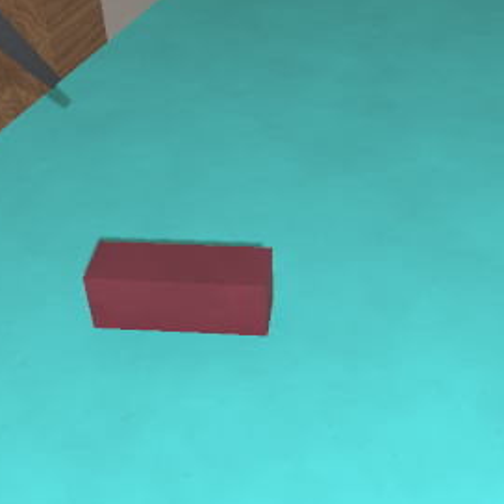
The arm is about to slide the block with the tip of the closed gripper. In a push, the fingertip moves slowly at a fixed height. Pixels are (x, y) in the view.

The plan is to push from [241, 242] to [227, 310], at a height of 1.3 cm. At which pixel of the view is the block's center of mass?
[182, 288]

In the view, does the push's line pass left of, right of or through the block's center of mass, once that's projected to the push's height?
Right of it

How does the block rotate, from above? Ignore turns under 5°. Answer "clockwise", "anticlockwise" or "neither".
clockwise
